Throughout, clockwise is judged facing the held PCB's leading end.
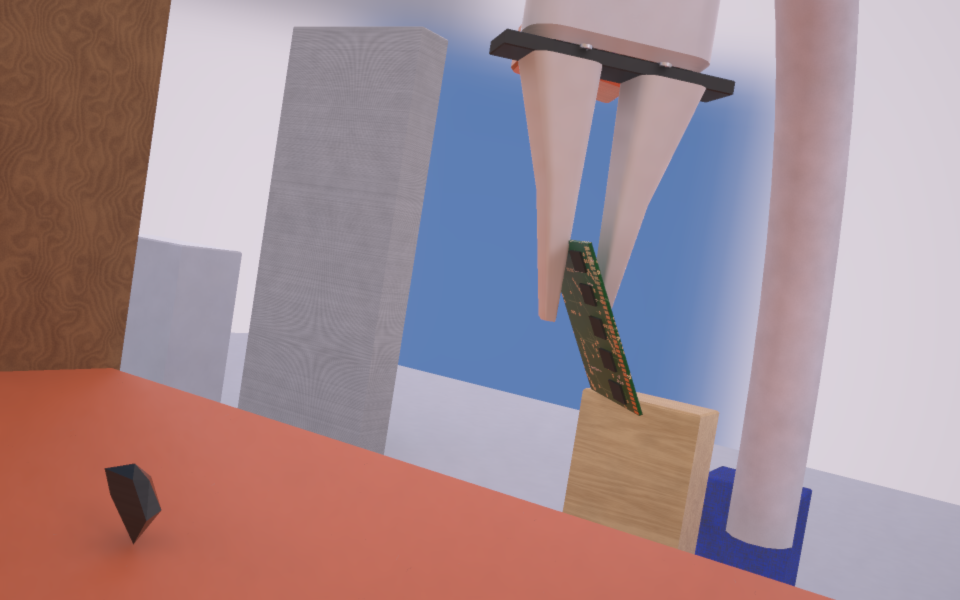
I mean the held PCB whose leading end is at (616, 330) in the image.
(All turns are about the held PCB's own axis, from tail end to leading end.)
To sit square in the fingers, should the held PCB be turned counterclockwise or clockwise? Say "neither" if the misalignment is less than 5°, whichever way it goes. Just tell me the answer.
clockwise

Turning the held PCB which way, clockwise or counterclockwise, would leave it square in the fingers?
clockwise
